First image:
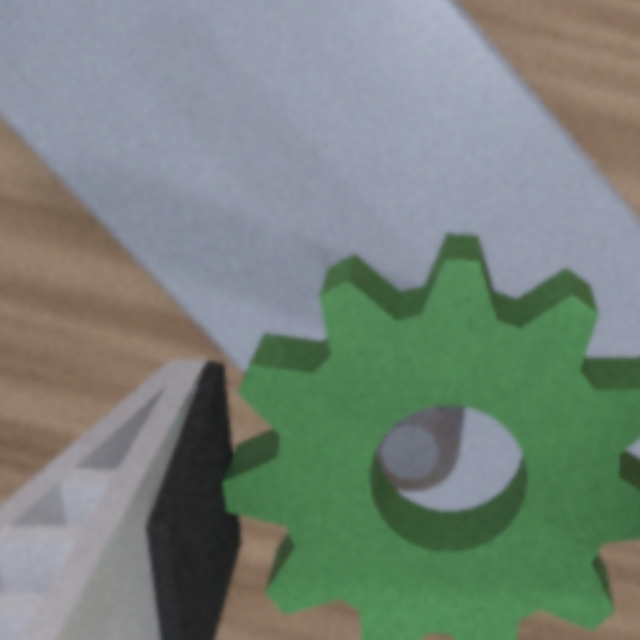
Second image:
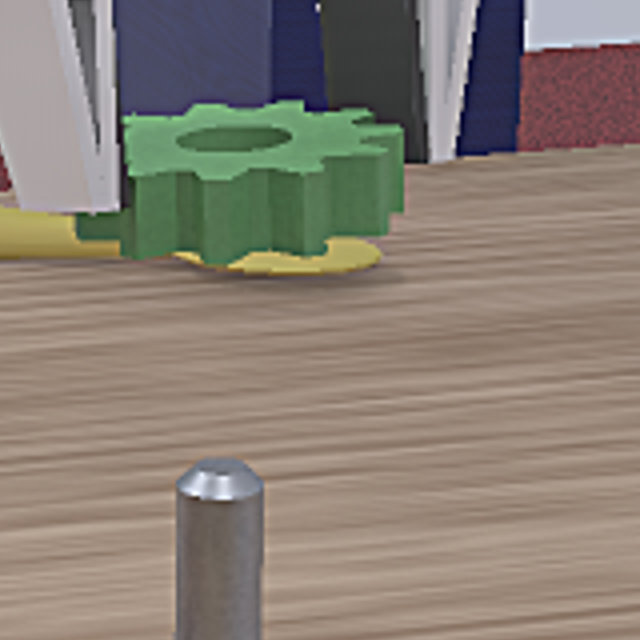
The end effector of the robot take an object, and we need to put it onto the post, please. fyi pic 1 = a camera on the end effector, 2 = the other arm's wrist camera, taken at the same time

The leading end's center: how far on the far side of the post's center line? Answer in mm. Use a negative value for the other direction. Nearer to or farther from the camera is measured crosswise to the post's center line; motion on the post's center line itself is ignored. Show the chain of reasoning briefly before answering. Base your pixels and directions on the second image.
The second image: leading end at [236, 218], post at [220, 466]
The first image: leading end at [449, 442], post at [410, 452]
Let g be the gap along the axis, d the offset away from the second image's camera, and s the offset to the right in the second image
s ≈ 1.1 mm
In the second image it looks 24.2 mm out along the axis: 0.93 g + 0.36 d = 24.2
In the first image it looks -1.4 mm out along the axis: 0.32 g + 0.9 d - 0.3 s = -1.4
Solving: g = 30.7 mm, d = -12.1 mm
So: -12.1

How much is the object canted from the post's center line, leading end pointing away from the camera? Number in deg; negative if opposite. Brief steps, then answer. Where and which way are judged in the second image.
Leading end at [236, 218]
10 mm back along its center line: [233, 118]
If it were straight, that would be at [238, 118]
The difference has a component of 0.1 px further from the camera
At about 2.41 px/mm, that's 0.1 / 2.41 = 0.0 mm
Its tail end leans asin(0.0 / 10) = 0° that way
So: 0
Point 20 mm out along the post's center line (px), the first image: [393, 527]
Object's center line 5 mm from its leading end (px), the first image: [448, 465]
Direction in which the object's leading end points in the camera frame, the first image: [-0.03, -0.36, 0.93]
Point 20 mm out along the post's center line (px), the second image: [223, 285]
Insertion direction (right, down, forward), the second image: [0.03, 0.94, 0.35]
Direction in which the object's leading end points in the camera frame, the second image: [0.08, 0.94, 0.33]
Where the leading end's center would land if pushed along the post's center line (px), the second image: [231, 509]
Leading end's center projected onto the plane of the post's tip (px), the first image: [465, 341]

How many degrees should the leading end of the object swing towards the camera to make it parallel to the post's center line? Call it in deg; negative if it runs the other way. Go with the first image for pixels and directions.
-1

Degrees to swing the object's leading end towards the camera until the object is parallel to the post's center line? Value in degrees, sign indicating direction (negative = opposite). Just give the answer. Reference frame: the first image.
-1
